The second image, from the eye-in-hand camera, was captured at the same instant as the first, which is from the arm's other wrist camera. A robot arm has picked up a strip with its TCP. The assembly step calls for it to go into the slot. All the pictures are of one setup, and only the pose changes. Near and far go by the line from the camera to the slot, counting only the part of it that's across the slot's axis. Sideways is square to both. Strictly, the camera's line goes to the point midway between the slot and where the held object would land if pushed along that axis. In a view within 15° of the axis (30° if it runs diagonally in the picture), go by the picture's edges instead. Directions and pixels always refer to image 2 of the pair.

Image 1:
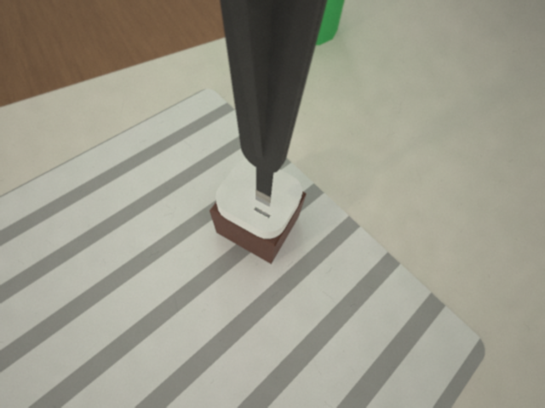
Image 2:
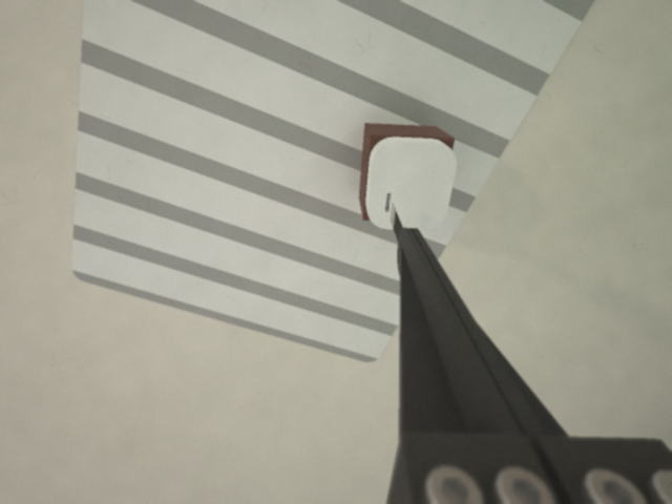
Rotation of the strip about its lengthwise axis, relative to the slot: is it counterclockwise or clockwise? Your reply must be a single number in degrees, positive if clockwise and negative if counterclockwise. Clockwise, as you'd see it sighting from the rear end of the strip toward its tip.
0
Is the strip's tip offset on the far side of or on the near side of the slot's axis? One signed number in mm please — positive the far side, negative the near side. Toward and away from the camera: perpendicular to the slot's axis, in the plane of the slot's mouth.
0.0
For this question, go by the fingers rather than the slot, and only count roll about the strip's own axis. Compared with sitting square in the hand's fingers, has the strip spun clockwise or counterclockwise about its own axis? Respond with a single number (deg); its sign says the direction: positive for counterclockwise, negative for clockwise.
0
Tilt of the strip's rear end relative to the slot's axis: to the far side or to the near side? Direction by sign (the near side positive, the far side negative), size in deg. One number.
0
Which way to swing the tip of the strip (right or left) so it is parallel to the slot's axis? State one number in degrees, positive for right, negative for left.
0
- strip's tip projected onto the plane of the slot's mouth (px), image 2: [388, 202]

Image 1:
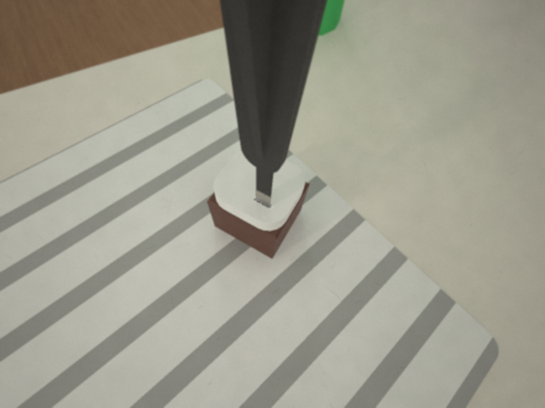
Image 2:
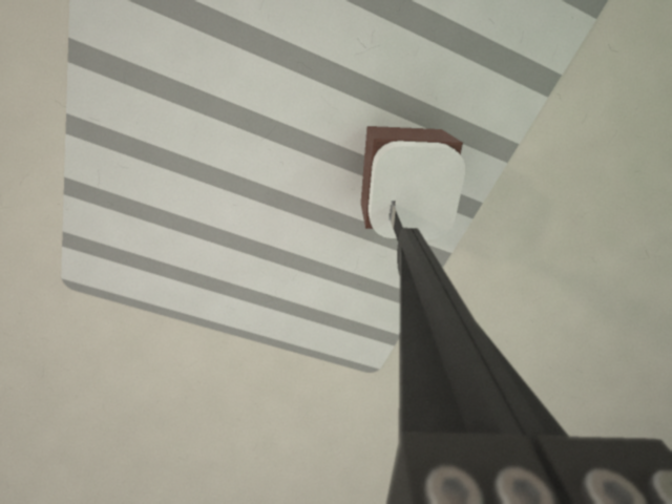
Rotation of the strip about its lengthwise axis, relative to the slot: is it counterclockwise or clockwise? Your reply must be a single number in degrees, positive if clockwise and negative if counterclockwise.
0
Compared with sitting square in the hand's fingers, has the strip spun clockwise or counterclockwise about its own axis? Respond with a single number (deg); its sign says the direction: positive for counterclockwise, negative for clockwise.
0
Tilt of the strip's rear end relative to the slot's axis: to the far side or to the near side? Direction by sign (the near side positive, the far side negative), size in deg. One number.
0
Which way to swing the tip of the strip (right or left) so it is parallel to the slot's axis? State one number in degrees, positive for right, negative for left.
0
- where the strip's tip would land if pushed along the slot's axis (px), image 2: [391, 211]
